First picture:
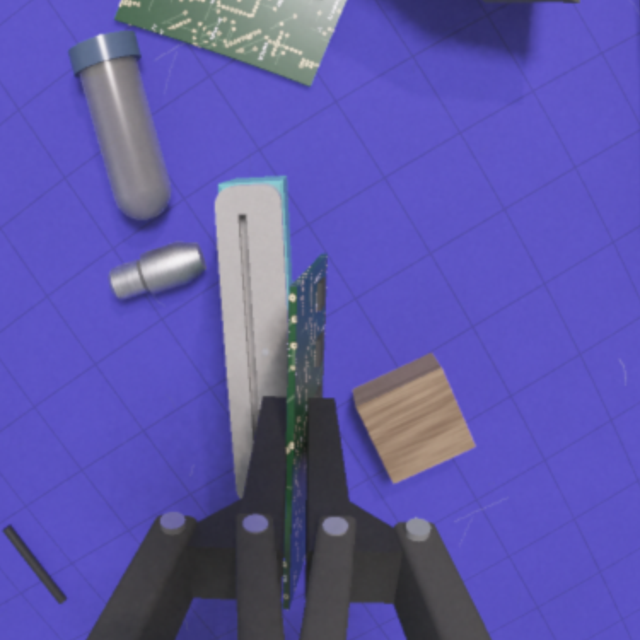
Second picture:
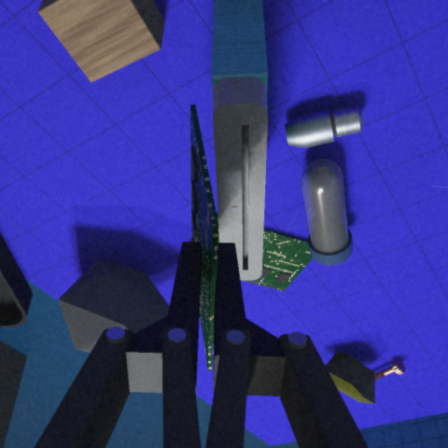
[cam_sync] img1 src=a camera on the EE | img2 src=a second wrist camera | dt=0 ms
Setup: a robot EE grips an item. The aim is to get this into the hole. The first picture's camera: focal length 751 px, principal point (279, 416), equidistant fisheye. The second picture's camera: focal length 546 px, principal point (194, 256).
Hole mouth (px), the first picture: (251, 352)
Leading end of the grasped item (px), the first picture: (320, 390)
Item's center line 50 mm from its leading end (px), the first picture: (289, 462)
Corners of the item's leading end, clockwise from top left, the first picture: (321, 259), (327, 259), (318, 508), (313, 507)
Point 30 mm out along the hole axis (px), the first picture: (242, 385)
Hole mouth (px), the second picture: (245, 208)
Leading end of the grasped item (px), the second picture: (193, 193)
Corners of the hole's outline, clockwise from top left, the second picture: (241, 127), (248, 127), (248, 268), (242, 268)
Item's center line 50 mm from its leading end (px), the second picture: (212, 310)
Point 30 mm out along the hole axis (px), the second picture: (247, 272)
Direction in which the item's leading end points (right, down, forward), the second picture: [-0.11, -0.76, 0.63]
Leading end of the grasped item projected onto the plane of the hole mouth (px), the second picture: (193, 188)
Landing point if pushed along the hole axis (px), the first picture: (320, 387)
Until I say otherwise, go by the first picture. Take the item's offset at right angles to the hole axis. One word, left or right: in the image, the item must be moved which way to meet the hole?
left
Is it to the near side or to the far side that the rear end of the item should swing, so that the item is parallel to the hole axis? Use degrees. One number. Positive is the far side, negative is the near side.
-1
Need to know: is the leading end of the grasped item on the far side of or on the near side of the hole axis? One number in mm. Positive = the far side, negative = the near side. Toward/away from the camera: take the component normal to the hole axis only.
8.4
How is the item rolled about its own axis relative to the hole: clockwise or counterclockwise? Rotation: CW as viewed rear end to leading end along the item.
Clockwise
